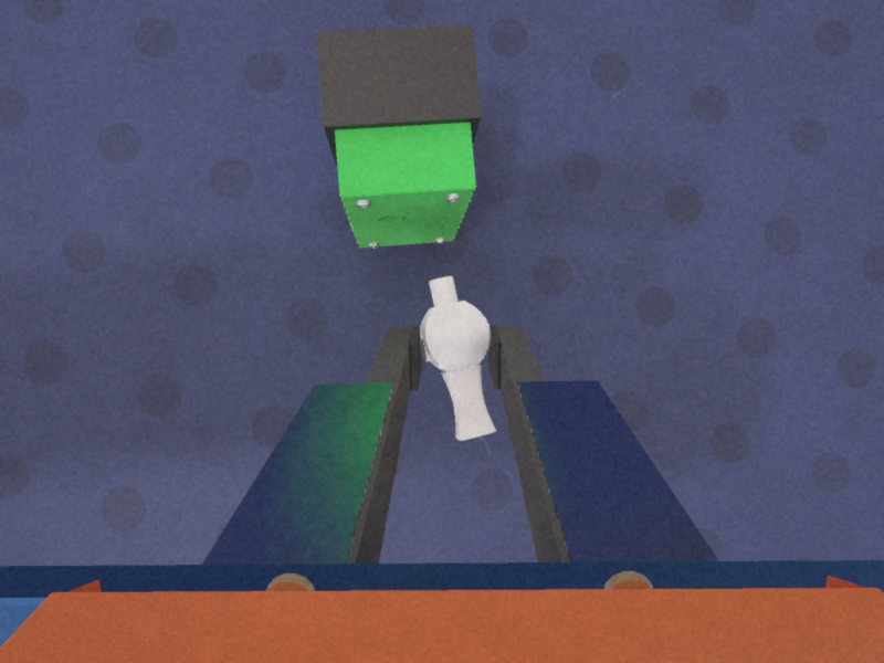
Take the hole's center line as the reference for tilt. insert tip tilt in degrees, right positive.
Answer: -7.9
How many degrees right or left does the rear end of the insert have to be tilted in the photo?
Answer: 7.9° left.
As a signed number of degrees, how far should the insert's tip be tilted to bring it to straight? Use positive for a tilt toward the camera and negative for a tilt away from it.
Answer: -3.3°
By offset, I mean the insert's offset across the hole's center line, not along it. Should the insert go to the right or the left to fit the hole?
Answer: It should go to the left.
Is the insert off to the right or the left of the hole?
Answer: It's off to the right.
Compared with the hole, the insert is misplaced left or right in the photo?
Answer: Right
